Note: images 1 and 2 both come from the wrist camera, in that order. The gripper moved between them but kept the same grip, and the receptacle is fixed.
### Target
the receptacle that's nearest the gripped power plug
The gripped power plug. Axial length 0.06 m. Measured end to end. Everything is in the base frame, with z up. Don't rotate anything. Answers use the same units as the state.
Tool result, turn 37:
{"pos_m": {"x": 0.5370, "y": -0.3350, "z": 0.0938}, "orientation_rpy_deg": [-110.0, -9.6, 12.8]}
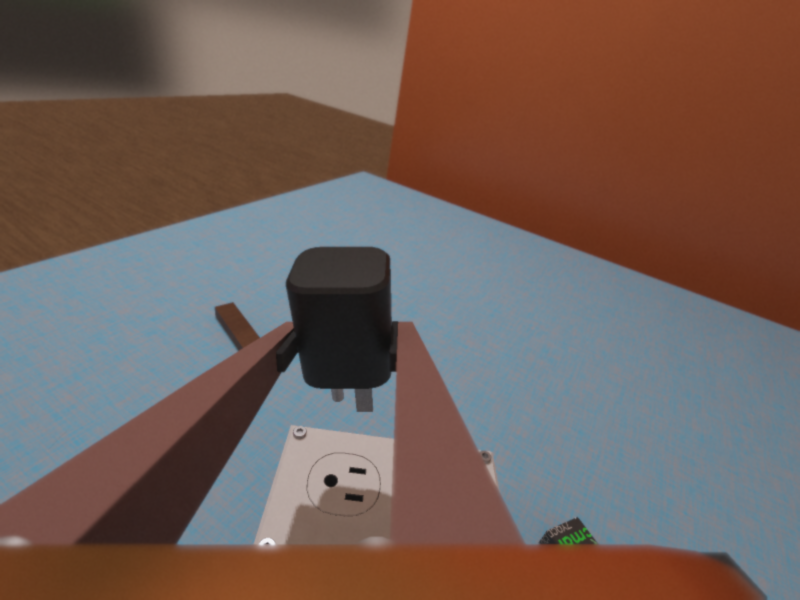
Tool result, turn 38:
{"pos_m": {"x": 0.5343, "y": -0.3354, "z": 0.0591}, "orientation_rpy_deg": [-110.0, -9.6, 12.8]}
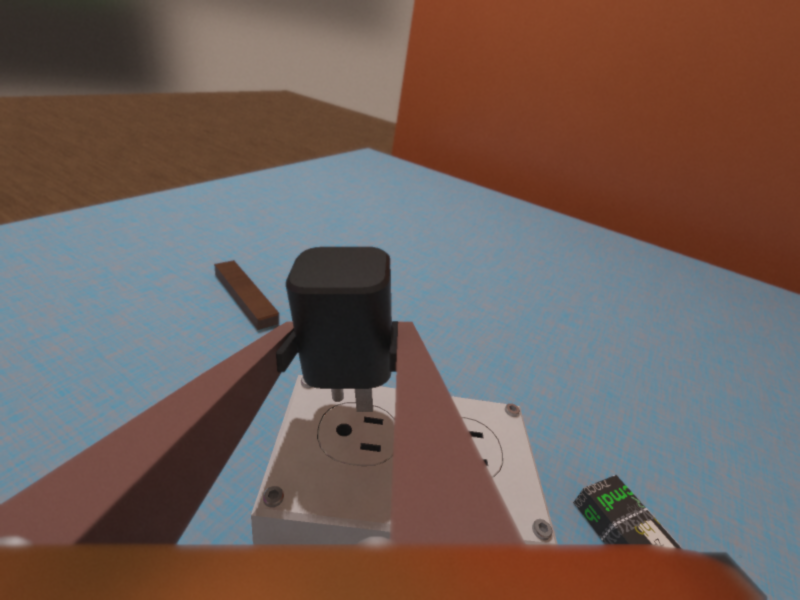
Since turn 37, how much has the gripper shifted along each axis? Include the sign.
{"x": -0.0027, "y": -0.0004, "z": -0.0347}
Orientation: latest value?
[-110.0, -9.6, 12.8]
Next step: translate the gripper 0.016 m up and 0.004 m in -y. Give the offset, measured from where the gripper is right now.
{"x": 0.0000, "y": -0.0040, "z": 0.0160}
